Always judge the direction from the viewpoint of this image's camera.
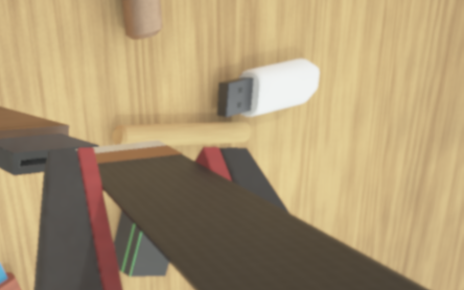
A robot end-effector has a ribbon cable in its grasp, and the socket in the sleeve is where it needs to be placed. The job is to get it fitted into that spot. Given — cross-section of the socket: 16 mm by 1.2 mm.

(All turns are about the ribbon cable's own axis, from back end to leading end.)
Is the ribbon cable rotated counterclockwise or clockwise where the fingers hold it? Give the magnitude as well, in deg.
Counterclockwise, 6.0°
